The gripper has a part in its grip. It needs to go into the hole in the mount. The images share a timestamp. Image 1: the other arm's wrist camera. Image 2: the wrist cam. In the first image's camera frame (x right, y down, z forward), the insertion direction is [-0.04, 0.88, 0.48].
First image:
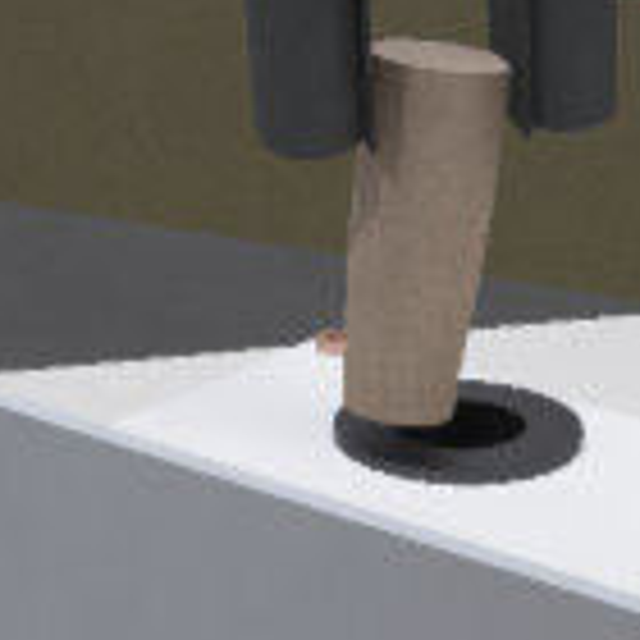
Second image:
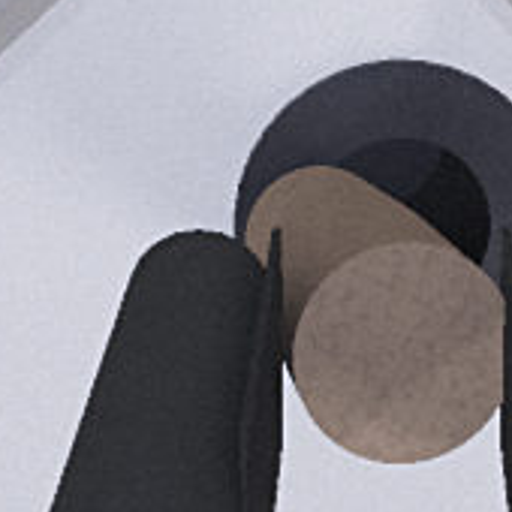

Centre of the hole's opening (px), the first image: (458, 423)
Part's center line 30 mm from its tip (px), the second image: (387, 330)
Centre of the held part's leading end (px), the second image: (318, 238)
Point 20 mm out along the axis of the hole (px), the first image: (465, 239)
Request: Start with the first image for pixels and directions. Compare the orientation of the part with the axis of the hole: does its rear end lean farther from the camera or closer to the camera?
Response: Farther
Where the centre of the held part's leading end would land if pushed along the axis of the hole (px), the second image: (316, 231)
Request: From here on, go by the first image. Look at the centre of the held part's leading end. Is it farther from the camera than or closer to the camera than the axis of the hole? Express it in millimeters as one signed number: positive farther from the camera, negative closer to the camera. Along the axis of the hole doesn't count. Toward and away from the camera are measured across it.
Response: -1.7
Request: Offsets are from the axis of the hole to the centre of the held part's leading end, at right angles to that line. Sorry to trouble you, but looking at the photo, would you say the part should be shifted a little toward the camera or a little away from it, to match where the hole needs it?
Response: away
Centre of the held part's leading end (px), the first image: (397, 407)
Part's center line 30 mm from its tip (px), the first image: (432, 120)
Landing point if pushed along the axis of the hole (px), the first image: (396, 427)
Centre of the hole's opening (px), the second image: (400, 226)
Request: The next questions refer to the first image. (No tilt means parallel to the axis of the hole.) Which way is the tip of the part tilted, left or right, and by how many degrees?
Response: Left, 5 degrees
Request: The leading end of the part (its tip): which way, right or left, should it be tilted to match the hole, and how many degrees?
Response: Right, 5°
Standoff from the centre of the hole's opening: 2.3 mm
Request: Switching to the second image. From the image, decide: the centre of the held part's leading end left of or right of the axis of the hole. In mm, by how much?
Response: Left, 6.7 mm
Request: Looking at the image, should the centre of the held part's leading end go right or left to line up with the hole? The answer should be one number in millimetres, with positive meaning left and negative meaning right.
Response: -6.7
